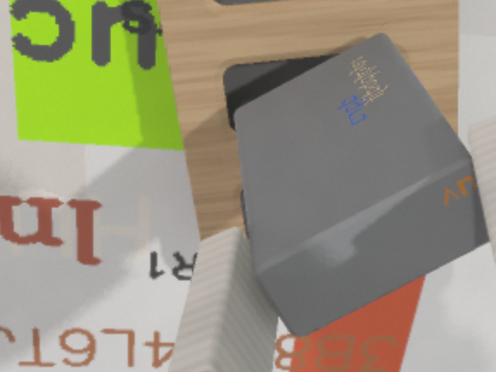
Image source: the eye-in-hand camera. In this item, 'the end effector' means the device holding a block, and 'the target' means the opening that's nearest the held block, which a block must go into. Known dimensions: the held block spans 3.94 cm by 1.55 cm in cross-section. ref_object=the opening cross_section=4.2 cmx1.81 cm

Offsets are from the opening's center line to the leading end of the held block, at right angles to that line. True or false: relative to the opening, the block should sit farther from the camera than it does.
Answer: True
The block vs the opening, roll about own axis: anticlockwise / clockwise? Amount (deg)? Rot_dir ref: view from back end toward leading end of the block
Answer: anticlockwise, 22°
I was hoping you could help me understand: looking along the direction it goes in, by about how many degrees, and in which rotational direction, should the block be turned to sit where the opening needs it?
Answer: 22° clockwise
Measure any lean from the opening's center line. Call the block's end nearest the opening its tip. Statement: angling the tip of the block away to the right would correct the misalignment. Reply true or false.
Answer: true
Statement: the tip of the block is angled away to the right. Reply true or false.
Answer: false
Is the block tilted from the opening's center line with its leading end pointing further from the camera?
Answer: yes
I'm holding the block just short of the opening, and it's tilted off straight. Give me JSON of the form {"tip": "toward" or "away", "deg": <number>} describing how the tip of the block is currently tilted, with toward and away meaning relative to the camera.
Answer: {"tip": "away", "deg": 7}
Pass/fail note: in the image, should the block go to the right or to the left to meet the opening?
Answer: To the left
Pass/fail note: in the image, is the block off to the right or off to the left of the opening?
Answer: Off to the right
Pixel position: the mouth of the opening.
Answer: (314, 94)
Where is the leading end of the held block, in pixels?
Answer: (322, 99)
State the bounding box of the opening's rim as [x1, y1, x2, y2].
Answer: [220, 48, 403, 137]
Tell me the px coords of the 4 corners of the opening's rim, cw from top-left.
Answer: (220, 67), (401, 48), (403, 118), (231, 137)
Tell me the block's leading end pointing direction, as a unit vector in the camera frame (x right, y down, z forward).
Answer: [-0.16, -0.48, 0.86]
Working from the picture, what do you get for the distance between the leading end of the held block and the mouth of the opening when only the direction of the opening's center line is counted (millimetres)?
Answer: 8.2 mm
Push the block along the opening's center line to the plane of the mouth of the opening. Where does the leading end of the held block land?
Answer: (318, 84)
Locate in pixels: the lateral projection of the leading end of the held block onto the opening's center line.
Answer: (318, 109)
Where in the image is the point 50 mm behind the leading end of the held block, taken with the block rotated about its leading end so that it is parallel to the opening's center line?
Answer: (350, 215)
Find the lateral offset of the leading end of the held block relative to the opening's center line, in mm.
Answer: 2.6 mm
